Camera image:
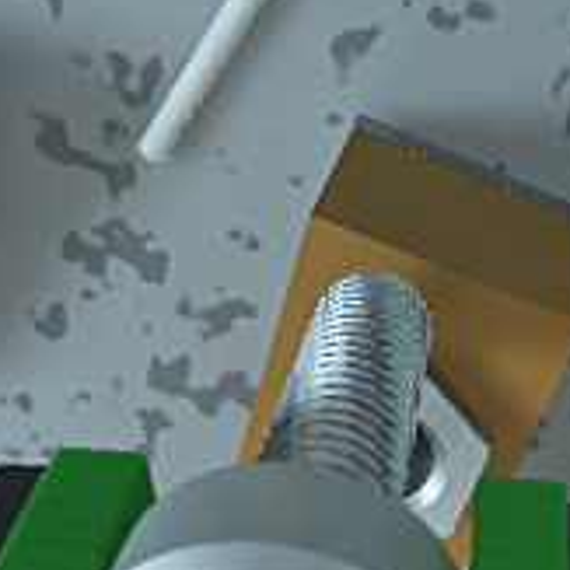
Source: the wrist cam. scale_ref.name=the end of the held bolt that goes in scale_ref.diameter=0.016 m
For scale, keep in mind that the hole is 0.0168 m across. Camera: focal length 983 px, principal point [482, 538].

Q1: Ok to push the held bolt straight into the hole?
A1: No. Move the held bolt 5.3 mm right and 23.5 mm away from the camera. Then push it straight in.
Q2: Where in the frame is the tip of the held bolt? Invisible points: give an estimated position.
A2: [374, 322]
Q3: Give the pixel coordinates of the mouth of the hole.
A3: [379, 464]
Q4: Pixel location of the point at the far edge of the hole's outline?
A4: [368, 507]
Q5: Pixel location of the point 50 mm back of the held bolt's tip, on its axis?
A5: [312, 546]
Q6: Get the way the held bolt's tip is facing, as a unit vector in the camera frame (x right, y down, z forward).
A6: [0.03, -0.60, 0.80]
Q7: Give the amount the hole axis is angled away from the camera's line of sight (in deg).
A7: 34°
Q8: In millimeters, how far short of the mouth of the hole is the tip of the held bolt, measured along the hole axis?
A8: 1.7 mm
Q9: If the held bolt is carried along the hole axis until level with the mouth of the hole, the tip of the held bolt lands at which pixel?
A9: [376, 317]
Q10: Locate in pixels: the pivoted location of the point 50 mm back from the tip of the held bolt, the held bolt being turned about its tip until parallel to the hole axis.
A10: [312, 546]
